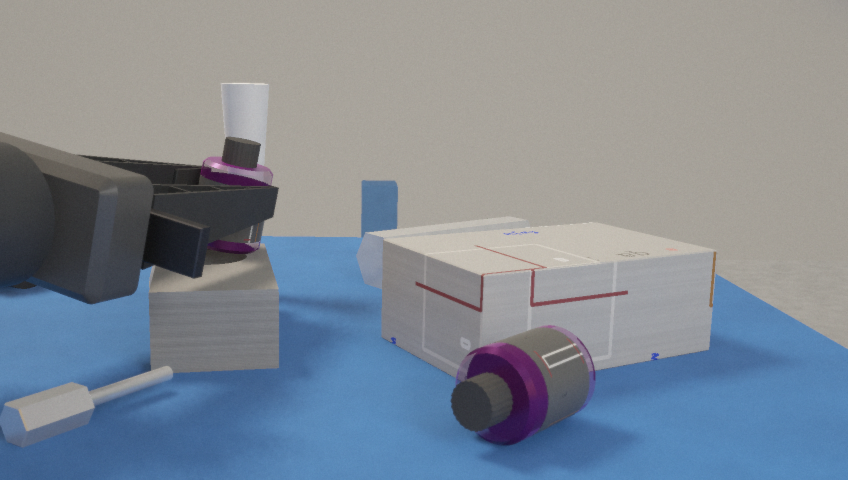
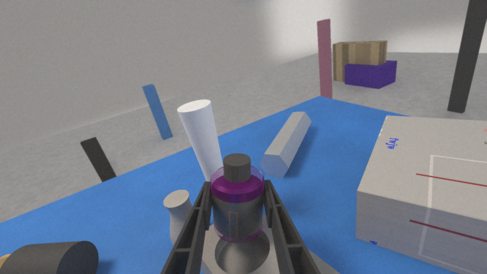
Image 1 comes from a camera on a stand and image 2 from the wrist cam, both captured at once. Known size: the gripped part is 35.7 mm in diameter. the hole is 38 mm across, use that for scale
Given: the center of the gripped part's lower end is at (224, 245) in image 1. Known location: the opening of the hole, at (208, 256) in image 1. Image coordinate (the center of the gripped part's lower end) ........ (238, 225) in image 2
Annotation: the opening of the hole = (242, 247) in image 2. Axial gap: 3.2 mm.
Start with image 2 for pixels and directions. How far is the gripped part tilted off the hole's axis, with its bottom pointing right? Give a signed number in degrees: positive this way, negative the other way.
-11.0

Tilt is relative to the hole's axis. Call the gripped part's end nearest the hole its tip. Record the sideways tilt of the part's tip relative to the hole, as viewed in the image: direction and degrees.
Left, 11.0°

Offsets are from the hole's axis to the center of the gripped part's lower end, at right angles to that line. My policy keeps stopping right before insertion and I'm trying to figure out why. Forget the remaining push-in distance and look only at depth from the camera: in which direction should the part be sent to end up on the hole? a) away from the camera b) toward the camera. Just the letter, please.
b

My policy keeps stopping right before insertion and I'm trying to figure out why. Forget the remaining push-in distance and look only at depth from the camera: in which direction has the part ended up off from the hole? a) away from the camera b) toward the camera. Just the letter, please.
a

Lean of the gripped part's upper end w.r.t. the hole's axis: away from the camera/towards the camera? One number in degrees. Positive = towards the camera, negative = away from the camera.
-1.4
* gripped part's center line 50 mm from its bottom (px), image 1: (241, 150)
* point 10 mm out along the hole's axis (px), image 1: (207, 237)
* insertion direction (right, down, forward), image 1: [-0.02, 0.98, 0.18]
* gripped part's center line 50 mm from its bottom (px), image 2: (237, 165)
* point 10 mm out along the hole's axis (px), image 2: (239, 237)
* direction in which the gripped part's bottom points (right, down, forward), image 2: [0.01, 0.92, 0.38]
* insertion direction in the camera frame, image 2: [0.19, 0.88, 0.44]
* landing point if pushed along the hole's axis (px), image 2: (239, 228)
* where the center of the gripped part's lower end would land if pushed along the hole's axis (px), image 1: (224, 251)

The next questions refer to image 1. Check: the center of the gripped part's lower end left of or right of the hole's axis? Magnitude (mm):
right, 8 mm
